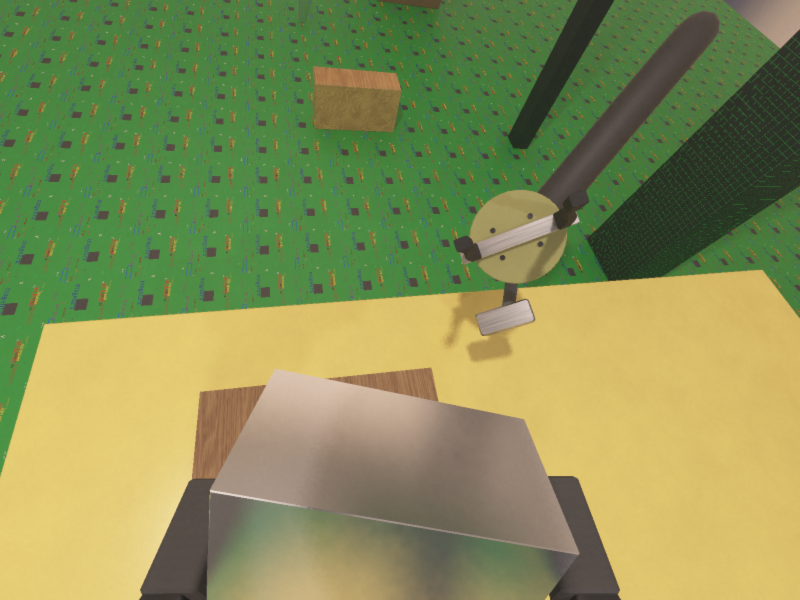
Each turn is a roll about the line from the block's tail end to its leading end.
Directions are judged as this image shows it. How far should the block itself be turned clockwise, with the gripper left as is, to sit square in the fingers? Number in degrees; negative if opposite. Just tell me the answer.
-15
